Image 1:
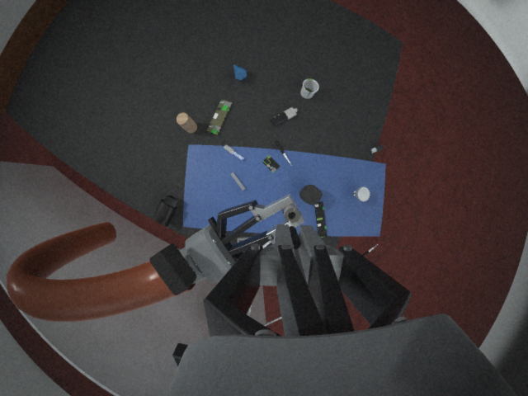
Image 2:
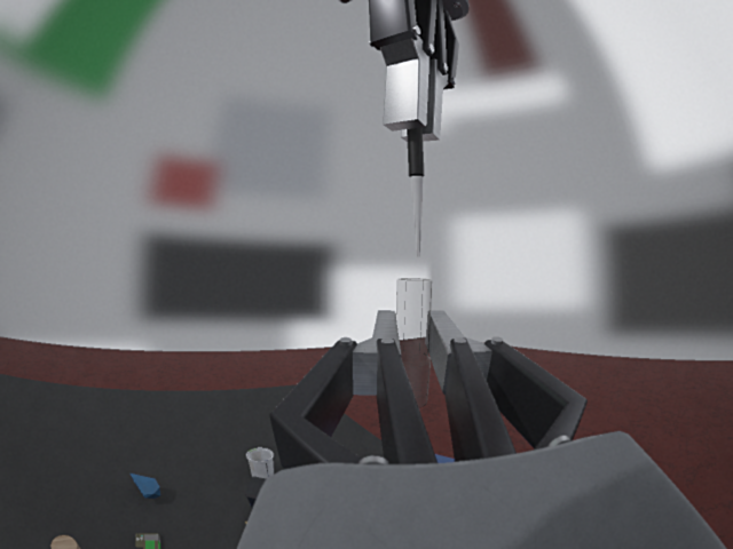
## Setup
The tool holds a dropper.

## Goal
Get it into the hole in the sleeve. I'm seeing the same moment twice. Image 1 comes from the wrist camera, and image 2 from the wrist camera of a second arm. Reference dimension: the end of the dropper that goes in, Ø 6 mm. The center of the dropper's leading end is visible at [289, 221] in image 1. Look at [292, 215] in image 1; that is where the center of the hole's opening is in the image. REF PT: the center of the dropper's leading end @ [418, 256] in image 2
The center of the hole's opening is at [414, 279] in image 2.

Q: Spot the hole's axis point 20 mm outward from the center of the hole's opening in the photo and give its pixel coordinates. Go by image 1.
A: [293, 220]

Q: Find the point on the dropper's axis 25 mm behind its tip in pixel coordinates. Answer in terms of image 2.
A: [417, 202]

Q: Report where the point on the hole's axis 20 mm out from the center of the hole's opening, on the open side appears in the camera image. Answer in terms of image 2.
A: [415, 237]

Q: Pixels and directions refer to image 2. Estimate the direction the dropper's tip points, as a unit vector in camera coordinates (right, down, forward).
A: [0.01, 1.00, 0.05]

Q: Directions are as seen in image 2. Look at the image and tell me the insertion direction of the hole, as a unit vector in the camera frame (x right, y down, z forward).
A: [-0.02, 1.00, 0.07]

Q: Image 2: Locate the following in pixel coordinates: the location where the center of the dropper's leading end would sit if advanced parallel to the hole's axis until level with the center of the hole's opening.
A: [417, 280]

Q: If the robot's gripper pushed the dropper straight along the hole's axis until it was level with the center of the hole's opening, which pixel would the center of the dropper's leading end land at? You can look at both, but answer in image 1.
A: [288, 218]

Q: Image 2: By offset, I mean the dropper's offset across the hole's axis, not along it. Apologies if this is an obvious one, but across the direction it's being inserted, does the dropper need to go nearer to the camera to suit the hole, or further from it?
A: further

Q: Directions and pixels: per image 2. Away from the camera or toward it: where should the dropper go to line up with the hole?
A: Away from it

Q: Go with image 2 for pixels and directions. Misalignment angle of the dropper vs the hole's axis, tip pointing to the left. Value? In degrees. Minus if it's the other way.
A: -2

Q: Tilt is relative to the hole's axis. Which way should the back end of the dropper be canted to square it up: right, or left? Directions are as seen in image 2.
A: It should be canted right.
